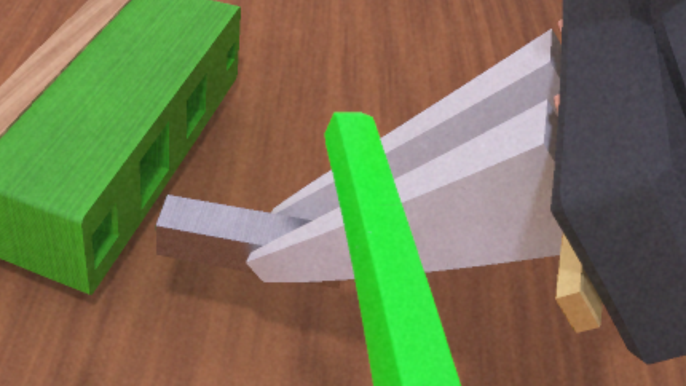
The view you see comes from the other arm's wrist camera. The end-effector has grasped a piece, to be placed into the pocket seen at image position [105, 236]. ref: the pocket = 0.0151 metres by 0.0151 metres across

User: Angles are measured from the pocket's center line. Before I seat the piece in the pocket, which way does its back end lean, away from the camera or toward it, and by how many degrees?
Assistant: Away from the camera, by 6 degrees.

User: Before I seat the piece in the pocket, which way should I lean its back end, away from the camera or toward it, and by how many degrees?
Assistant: Toward the camera, by 6 degrees.

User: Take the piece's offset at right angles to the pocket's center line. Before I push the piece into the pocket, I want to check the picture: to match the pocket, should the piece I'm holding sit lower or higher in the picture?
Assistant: lower

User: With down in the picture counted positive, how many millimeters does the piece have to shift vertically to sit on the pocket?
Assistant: 10.0 mm

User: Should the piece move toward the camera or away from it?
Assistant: away

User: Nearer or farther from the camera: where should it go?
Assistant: farther

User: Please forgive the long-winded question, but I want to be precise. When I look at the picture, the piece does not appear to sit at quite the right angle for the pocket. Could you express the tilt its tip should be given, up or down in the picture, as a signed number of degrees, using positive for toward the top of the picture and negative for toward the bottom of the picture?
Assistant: +8°

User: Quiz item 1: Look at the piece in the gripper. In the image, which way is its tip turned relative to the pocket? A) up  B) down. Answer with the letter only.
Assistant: B
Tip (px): (162, 224)
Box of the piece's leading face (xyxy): [155, 194, 167, 254]
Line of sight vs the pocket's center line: 69 degrees
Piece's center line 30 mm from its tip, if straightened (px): (247, 253)
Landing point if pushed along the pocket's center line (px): (101, 203)
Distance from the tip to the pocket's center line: 17.4 mm
